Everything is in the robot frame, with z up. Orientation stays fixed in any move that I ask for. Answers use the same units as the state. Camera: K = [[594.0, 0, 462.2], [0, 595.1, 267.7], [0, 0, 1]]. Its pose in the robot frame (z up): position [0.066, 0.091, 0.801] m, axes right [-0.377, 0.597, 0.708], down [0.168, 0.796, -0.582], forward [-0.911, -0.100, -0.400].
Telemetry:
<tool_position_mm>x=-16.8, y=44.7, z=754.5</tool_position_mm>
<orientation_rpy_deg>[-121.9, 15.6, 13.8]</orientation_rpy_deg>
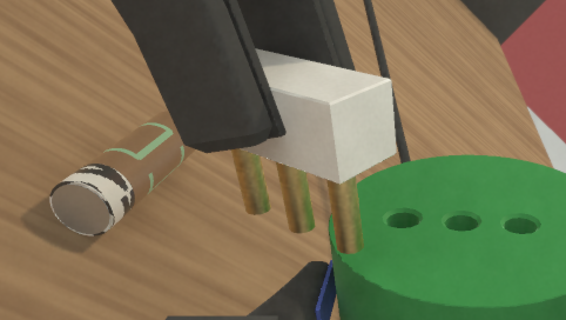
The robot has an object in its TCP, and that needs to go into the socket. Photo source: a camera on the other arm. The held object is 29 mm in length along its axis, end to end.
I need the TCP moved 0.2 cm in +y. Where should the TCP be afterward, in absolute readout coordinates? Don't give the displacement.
x=-16.8, y=46.7, z=754.5

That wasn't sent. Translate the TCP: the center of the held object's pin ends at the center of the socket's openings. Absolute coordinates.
x=-38.3, y=59.5, z=772.0
